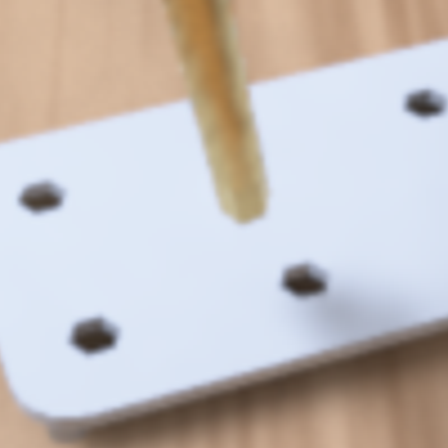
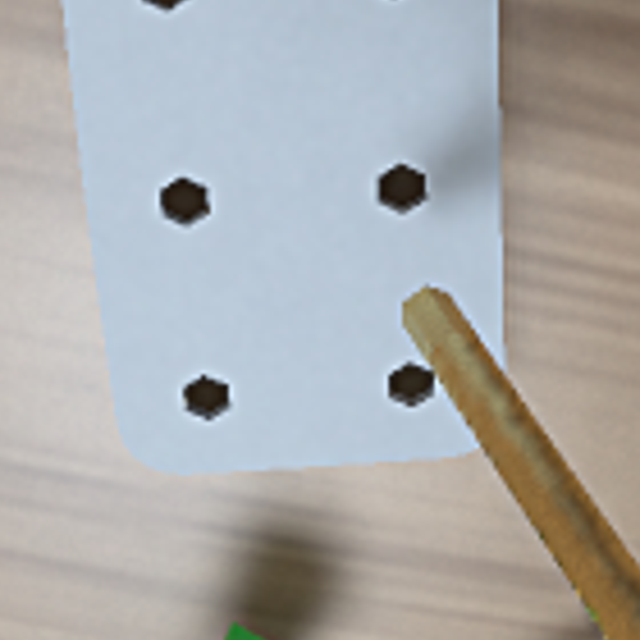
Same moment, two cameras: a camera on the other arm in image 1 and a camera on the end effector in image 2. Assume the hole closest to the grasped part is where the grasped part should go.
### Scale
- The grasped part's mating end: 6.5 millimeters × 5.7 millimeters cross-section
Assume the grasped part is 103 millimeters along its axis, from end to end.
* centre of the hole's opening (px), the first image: [304, 279]
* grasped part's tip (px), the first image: [245, 203]
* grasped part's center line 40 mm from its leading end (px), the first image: [202, 24]
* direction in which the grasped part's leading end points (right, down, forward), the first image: [0.05, 0.39, 0.92]
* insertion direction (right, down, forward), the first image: [-0.01, 0.69, 0.73]
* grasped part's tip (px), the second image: [424, 306]
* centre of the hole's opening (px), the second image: [401, 188]
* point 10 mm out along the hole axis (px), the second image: [405, 221]
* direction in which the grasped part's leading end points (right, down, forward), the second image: [-0.45, -0.54, 0.71]
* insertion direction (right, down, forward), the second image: [-0.15, -0.43, 0.89]
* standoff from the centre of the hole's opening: 17.3 mm
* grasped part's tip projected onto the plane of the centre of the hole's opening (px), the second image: [415, 244]
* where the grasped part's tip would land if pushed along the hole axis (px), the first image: [251, 302]
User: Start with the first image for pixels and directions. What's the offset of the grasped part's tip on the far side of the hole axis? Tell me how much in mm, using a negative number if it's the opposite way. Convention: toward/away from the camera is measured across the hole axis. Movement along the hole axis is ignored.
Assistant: -3.7
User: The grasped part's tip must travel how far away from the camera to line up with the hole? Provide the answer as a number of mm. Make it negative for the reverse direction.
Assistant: 3.7
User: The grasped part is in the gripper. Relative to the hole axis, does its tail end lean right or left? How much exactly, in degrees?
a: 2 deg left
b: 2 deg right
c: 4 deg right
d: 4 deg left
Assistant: d
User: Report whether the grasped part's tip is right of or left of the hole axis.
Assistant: left
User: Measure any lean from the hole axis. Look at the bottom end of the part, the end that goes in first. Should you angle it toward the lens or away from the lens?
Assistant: toward
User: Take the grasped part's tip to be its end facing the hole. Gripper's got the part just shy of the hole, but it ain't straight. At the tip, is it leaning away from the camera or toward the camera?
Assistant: Away
